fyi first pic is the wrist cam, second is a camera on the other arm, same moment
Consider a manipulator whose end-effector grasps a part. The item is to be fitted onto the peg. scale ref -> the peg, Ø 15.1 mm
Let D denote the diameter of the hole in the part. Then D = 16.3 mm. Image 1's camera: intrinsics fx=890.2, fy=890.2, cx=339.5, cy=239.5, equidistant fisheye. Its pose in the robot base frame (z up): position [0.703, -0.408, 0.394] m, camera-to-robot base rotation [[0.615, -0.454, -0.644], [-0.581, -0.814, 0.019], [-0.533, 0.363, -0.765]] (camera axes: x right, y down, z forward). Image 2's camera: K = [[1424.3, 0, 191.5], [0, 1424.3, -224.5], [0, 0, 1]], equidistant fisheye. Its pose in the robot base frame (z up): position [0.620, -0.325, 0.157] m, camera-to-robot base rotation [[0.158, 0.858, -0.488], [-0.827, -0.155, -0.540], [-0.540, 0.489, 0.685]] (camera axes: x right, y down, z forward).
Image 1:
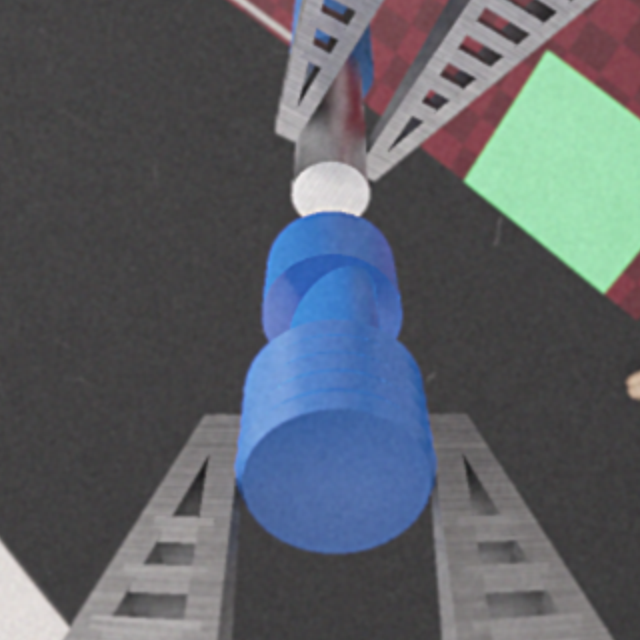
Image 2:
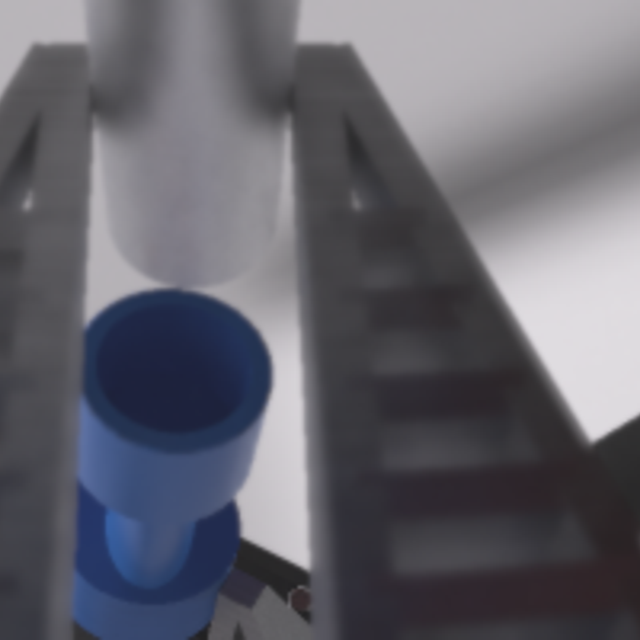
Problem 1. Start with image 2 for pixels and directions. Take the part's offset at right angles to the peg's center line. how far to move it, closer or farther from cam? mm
farther, 3.4 mm
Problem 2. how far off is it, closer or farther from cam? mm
closer, 3.4 mm
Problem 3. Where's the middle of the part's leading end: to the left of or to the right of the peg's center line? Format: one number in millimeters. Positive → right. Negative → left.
-1.9
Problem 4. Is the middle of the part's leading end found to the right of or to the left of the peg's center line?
Left
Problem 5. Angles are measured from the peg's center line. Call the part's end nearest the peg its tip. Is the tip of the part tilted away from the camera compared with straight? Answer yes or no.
yes
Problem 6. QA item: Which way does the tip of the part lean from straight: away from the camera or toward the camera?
The tip leans 10° away from the camera.
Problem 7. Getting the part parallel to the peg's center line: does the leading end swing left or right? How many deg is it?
5 degrees left
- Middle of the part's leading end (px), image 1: [330, 268]
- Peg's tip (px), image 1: [330, 194]
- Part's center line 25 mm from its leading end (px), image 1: [332, 344]
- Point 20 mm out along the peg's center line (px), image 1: [330, 255]
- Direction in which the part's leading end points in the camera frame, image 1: [-0.02, -0.40, 0.91]
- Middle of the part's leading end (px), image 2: [174, 366]
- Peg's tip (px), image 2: [191, 211]
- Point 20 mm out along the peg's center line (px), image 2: [191, 303]
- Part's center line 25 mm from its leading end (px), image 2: [157, 475]
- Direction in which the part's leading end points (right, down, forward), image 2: [0.09, -0.82, -0.56]
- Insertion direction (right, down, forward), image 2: [0.00, -0.71, -0.70]
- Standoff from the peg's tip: 28.9 mm
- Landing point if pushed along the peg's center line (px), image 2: [170, 246]
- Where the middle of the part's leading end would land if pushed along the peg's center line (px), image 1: [331, 177]
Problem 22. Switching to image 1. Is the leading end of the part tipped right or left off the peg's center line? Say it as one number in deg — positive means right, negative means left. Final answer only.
-1
